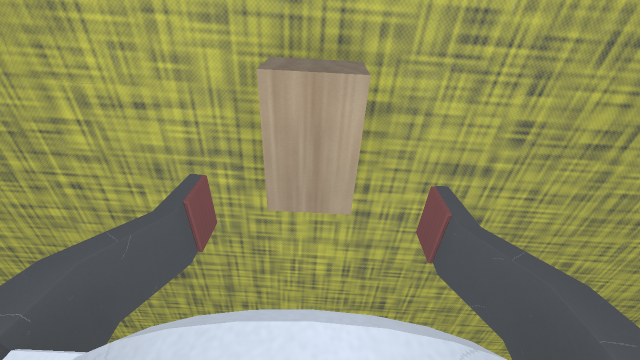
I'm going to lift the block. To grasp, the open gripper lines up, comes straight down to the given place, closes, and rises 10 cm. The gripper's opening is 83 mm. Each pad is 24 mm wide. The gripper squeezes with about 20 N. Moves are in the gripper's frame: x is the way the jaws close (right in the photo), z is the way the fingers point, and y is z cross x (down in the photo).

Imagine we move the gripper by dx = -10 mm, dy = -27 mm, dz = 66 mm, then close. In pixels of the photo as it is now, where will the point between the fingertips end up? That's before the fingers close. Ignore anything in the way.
[305, 90]

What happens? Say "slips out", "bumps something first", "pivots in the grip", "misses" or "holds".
holds

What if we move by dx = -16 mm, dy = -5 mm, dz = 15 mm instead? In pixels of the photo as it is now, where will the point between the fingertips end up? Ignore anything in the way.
[282, 172]

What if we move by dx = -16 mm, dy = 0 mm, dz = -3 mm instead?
[275, 208]

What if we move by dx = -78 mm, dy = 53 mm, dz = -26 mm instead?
[124, 333]
